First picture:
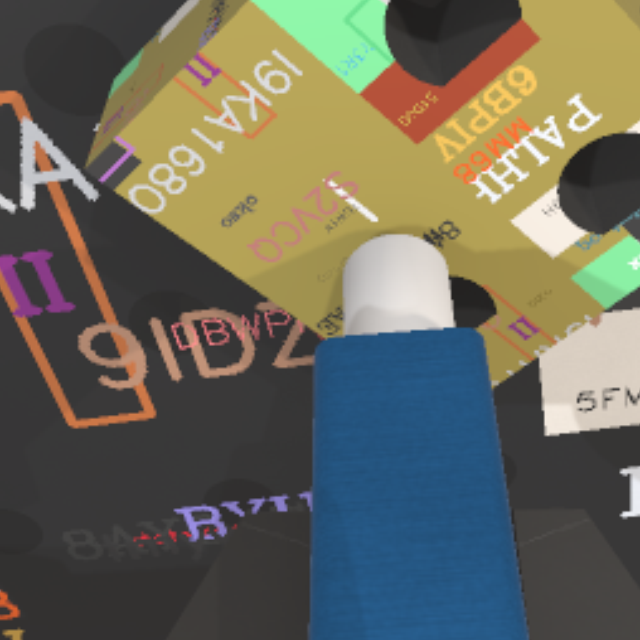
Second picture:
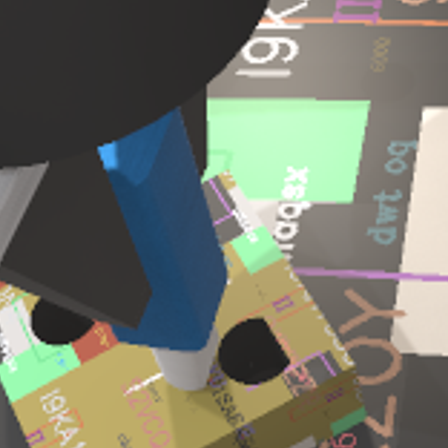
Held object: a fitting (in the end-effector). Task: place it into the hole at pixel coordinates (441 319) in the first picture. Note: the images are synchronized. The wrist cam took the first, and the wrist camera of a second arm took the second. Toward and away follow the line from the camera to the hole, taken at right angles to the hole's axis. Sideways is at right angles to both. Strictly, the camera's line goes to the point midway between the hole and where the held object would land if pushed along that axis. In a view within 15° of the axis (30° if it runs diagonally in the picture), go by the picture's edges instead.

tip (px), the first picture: [395, 273]
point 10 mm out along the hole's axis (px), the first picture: [445, 365]
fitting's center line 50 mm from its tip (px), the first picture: [415, 579]
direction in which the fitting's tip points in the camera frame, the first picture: [-0.06, -0.67, 0.74]
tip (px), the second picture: [194, 361]
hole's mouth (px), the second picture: [255, 350]
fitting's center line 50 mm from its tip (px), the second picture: [138, 217]
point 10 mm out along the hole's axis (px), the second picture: [246, 325]
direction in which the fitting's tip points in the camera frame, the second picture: [0.03, 0.44, 0.90]
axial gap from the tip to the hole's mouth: 3 mm
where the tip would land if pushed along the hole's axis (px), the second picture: [197, 368]
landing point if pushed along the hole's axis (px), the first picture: [394, 260]
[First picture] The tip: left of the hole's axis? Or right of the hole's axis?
left
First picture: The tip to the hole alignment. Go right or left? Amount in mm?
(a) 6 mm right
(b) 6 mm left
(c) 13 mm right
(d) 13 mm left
a
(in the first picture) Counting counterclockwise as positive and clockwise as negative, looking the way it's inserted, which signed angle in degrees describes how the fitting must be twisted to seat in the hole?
41°
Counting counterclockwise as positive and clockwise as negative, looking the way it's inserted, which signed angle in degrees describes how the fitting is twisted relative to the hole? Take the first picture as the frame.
-41°
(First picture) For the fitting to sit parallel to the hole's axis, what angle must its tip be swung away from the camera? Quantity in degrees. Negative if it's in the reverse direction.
1
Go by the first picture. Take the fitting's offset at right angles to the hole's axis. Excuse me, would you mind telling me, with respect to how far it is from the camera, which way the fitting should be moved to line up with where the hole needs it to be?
Farther from the camera
